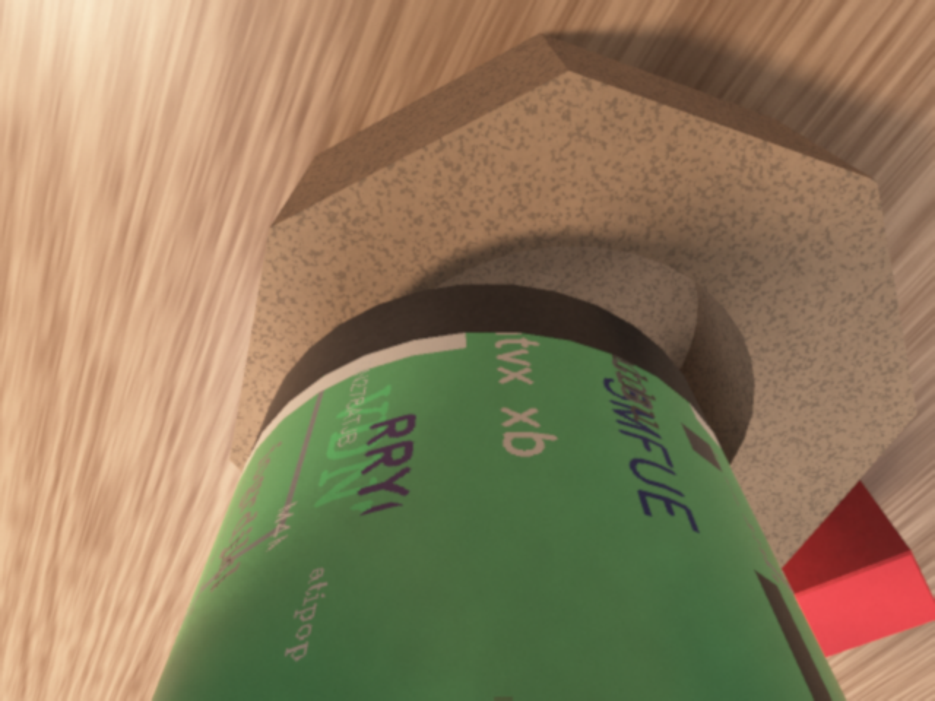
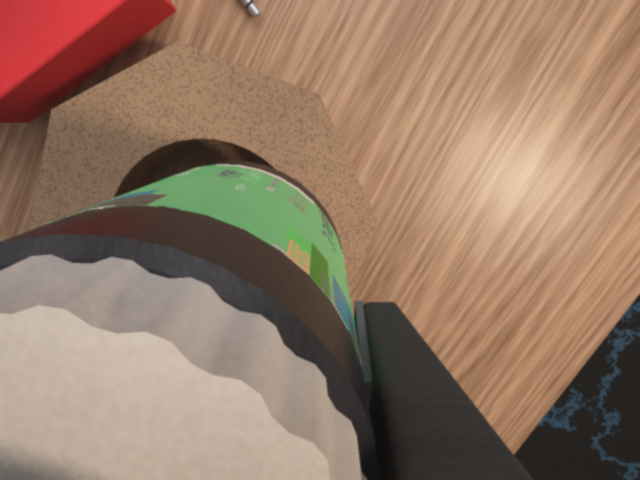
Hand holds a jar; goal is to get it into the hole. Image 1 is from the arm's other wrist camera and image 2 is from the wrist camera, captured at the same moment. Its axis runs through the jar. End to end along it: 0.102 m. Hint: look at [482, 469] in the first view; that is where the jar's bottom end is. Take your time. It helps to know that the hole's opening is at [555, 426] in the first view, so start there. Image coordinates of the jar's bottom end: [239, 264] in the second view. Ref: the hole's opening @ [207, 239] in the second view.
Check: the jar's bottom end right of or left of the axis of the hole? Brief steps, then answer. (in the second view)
Leading end at [239, 264], hole at [207, 239]
Gap along the axis ≈ 14.9 mm
Pushed straight in, it lands at [246, 251]
Its miss has a component of 38.3 px right
Scale that way ≈ 2.94 px/mm
Offset = 38.3 / 2.94 = 13.0 mm
Answer: Right

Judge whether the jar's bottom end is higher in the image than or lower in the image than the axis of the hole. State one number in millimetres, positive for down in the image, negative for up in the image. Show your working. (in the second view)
Leading end at [239, 264], hole at [207, 239]
Gap along the axis ≈ 14.9 mm
Pushed straight in, it lands at [246, 251]
Its miss has a component of 12.1 px down in the image
Scale that way ≈ 2.83 px/mm
Offset = 12.1 / 2.83 = 4.3 mm
Answer: 4.3
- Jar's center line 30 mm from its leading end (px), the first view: [489, 656]
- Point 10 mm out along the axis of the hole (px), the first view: [563, 466]
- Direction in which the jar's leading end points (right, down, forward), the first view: [-0.01, -0.54, 0.84]
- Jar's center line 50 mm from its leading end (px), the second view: [196, 341]
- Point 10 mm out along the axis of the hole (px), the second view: [200, 247]
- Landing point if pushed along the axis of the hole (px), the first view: [479, 408]

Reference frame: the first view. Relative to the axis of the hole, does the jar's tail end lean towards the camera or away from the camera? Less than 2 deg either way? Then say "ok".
ok
